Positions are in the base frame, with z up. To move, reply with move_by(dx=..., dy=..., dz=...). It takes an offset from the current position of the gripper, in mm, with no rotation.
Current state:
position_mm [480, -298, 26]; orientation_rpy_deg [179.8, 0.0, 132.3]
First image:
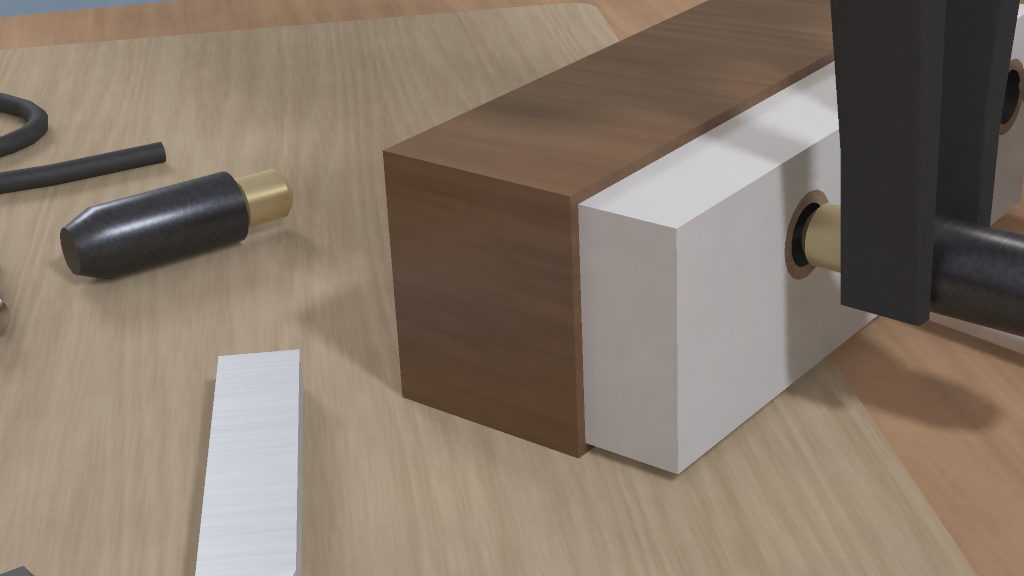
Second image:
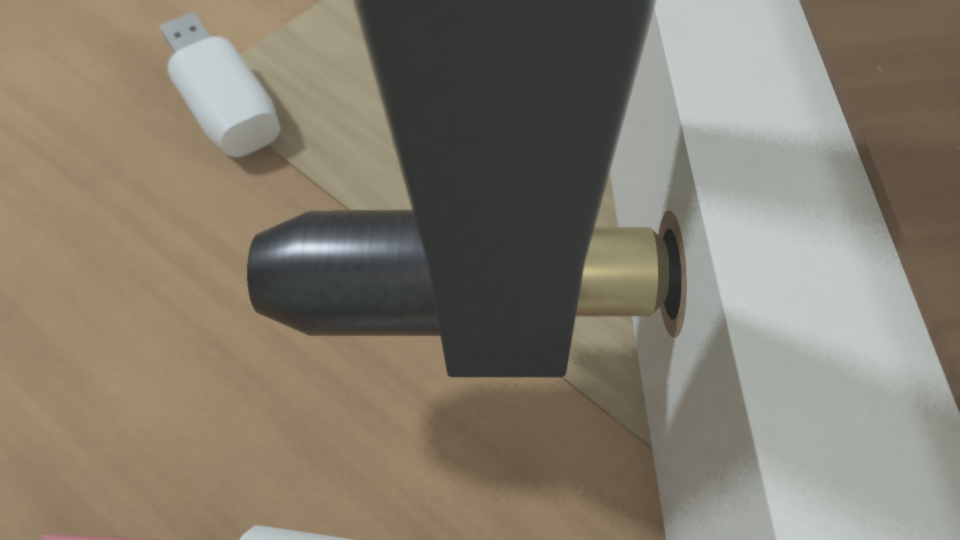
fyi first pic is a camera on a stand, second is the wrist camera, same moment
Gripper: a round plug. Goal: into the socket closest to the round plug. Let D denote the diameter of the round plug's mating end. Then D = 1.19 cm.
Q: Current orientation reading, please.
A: [179.8, 0.0, 132.3]
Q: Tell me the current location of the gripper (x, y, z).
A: [480, -298, 26]
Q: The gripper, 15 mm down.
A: move_by(dx=0, dy=0, dz=-15)
